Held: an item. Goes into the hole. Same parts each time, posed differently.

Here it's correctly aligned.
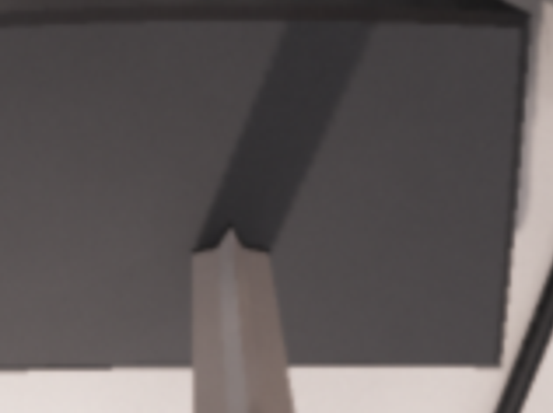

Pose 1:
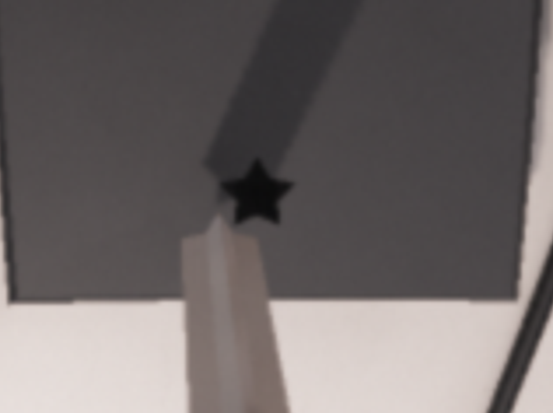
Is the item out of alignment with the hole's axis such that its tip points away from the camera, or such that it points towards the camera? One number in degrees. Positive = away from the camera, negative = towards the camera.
-2
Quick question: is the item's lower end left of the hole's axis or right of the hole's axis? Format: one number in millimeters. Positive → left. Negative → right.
6.0
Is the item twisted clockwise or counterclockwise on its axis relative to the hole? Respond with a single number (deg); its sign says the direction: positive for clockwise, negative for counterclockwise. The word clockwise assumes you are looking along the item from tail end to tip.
0
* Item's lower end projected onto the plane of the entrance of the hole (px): (217, 226)

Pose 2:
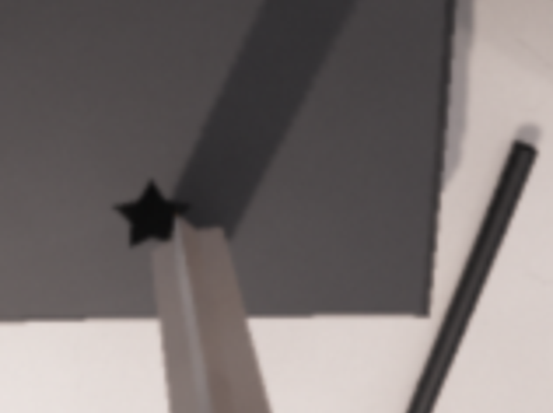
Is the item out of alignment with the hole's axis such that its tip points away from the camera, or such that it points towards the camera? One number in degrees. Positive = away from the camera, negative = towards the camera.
4
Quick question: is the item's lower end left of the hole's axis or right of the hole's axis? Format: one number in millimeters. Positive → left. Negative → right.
-5.0
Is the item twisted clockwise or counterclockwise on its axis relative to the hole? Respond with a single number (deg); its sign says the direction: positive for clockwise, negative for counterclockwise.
-18
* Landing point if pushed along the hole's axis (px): (190, 239)

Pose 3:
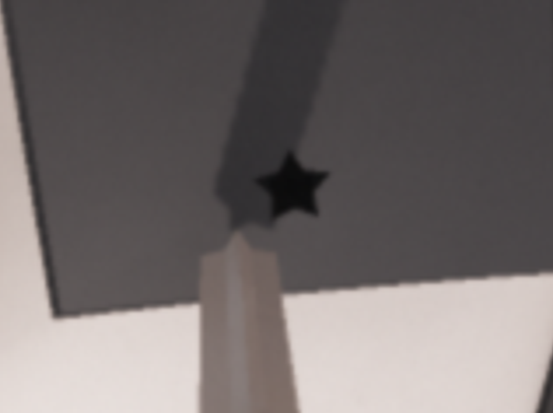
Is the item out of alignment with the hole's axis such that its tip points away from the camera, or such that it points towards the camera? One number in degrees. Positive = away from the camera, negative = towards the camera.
0
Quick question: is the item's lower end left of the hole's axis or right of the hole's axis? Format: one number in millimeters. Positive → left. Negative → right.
9.0
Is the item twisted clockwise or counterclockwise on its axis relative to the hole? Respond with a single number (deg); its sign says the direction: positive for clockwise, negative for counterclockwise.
3
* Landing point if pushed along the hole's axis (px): (236, 245)
